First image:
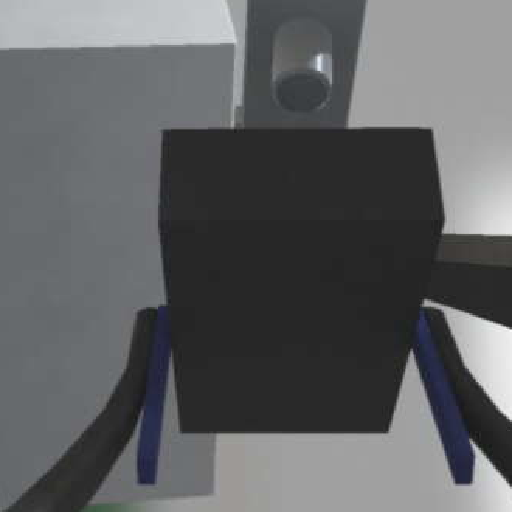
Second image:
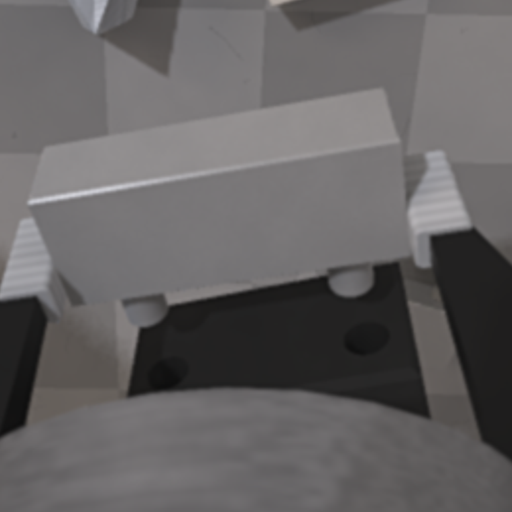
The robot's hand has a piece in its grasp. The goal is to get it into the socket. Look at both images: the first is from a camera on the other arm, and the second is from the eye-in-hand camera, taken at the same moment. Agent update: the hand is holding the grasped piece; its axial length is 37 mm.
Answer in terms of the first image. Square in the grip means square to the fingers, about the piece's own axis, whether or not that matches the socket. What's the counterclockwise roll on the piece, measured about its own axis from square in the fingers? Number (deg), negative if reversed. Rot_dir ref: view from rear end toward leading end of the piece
0
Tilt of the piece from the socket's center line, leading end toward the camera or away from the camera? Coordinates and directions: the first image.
Toward
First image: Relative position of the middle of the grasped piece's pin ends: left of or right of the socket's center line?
Left
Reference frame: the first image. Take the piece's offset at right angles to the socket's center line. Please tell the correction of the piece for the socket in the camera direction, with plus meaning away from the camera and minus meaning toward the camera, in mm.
+0.9 mm
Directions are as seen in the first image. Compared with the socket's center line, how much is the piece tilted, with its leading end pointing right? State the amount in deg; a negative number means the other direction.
-3
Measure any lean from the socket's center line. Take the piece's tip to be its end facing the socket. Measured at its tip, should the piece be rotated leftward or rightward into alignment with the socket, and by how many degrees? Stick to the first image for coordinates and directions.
Rightward, 3°
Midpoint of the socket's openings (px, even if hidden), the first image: (328, 251)
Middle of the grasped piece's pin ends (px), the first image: (291, 191)
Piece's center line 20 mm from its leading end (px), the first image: (293, 103)
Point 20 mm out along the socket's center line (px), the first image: (321, 148)
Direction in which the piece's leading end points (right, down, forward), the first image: [-0.06, 0.77, -0.64]
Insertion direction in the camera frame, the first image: [-0.01, 0.82, -0.57]
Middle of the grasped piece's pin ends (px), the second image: (248, 298)
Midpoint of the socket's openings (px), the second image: (264, 355)
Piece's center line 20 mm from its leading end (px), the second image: (228, 220)
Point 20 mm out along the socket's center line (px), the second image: (237, 280)
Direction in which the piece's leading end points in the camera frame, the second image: [0.20, 0.77, 0.61]
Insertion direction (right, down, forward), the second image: [0.28, 0.79, 0.55]
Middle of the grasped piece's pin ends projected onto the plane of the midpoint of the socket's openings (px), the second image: (262, 338)
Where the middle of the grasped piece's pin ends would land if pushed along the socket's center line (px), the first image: (293, 249)
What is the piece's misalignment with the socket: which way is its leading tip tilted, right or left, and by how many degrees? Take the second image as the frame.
Left, 4 degrees
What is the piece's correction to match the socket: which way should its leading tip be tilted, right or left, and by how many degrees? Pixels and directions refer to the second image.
Right, 4 degrees
